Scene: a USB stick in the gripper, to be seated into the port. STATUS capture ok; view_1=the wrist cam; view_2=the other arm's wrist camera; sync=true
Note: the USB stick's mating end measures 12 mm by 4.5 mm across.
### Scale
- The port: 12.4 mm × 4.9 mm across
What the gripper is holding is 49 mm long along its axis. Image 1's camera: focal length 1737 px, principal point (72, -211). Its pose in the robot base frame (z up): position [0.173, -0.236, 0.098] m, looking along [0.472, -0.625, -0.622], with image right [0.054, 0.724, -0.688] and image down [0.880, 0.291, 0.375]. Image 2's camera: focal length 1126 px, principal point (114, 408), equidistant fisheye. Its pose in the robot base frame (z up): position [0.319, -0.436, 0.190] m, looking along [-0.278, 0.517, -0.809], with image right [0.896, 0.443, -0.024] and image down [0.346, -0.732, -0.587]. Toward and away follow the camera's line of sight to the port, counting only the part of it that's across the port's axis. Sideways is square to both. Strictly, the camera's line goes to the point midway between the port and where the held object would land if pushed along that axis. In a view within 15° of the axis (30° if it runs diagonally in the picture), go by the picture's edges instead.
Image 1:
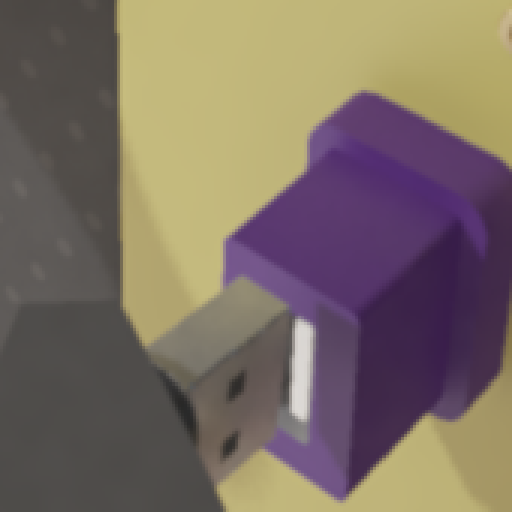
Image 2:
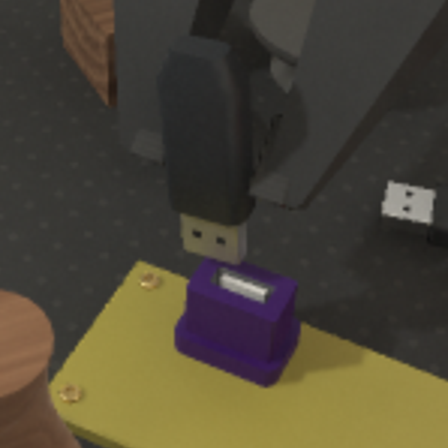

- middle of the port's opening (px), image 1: (284, 371)
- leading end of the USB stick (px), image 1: (259, 355)
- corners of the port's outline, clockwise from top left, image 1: (261, 294), (315, 328), (308, 446), (256, 411)
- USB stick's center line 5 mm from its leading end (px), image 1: (213, 392)
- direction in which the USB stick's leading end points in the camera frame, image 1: [0.69, -0.29, 0.66]
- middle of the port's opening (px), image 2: (242, 284)
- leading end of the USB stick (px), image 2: (215, 251)
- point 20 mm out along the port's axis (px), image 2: (248, 212)
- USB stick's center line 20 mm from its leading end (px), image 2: (210, 174)
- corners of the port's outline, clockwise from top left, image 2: (219, 266), (275, 287), (265, 303), (209, 282)
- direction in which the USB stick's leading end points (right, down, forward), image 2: [0.11, 0.61, 0.78]
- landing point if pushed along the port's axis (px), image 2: (214, 268)
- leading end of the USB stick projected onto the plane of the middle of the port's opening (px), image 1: (303, 314)
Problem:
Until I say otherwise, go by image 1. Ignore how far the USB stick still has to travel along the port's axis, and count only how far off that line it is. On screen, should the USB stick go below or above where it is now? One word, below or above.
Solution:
below
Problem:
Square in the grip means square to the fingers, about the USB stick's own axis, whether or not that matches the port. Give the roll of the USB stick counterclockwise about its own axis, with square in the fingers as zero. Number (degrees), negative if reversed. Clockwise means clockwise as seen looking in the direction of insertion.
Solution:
0.0
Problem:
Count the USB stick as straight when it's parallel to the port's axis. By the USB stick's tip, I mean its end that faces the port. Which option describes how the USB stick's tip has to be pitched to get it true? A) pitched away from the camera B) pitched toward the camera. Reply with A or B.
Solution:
B
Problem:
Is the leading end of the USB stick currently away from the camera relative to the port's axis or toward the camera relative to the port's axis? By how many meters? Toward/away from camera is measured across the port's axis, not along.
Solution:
toward, 0.0067 m
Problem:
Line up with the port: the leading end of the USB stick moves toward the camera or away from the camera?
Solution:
away
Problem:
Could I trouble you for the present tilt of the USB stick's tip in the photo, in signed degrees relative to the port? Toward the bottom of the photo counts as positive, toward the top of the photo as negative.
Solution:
+3.1°
